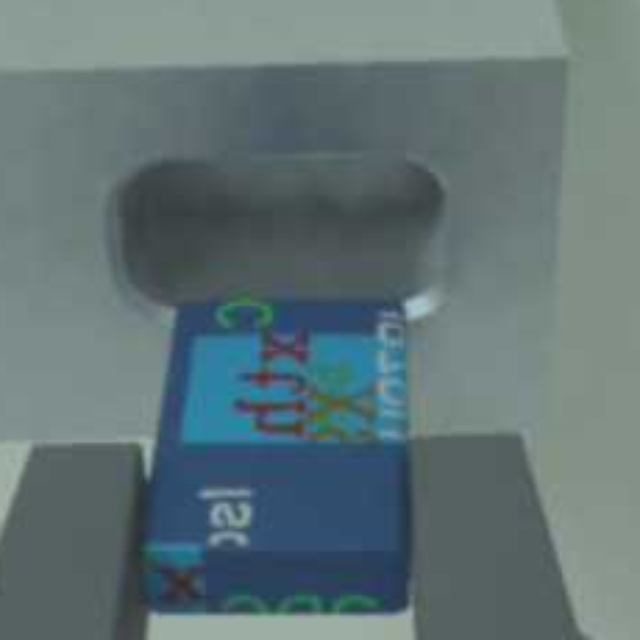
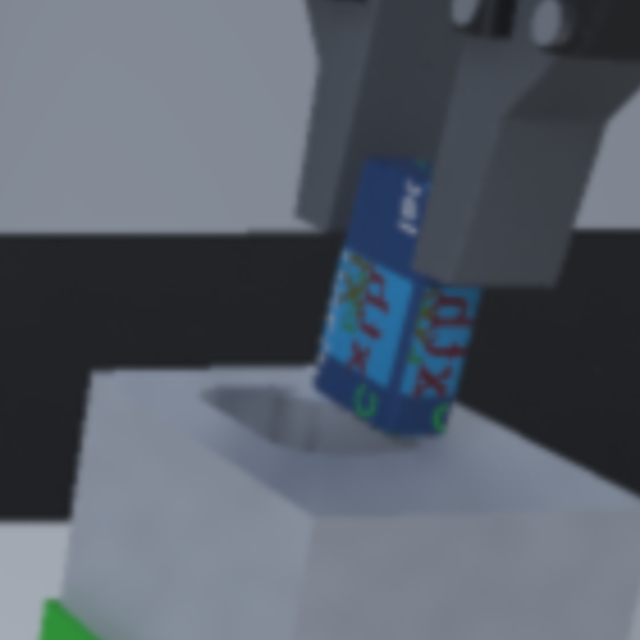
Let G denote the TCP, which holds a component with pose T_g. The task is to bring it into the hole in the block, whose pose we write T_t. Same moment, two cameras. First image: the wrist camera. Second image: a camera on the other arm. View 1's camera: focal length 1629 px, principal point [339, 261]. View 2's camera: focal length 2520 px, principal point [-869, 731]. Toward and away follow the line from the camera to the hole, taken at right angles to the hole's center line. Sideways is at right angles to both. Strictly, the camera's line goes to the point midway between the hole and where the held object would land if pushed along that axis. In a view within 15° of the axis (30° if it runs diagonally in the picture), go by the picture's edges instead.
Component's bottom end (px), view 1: [292, 330]
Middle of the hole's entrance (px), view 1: [283, 243]
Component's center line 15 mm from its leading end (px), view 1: [283, 457]
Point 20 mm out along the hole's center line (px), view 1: [277, 403]
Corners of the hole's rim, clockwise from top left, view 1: [110, 170], [448, 161], [446, 312], [129, 319]
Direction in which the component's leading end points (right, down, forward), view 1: [0.02, -0.61, 0.79]
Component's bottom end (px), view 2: [376, 411]
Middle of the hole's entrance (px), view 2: [305, 418]
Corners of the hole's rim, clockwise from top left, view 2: [194, 389], [312, 386], [425, 449], [297, 452]
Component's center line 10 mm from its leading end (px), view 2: [396, 328]
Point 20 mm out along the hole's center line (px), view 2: [335, 247]
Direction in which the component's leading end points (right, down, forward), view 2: [-0.03, 0.91, 0.42]
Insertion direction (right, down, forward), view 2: [0.01, 0.92, 0.39]
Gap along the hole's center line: 0.5 mm
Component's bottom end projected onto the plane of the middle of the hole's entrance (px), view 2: [375, 415]
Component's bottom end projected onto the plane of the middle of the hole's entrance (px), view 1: [292, 327]

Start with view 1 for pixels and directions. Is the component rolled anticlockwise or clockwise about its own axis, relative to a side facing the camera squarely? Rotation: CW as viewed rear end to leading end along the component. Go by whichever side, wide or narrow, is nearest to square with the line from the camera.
Anticlockwise

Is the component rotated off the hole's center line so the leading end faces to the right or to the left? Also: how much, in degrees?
Right, 1.4°

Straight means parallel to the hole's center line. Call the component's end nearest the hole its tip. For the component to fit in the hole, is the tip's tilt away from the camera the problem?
No

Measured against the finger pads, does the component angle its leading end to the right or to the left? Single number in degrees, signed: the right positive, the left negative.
1.6

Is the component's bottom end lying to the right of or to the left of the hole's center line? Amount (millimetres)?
Right, 0.9 mm

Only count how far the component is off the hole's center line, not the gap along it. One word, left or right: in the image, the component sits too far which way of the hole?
right

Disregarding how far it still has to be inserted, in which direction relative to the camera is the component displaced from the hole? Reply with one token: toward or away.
away

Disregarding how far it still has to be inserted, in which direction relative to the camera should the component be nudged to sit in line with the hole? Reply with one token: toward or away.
toward

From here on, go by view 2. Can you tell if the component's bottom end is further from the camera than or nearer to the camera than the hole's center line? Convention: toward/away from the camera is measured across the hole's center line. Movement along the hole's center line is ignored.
Further

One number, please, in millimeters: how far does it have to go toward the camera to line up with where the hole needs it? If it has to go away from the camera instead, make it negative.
+4.4 mm
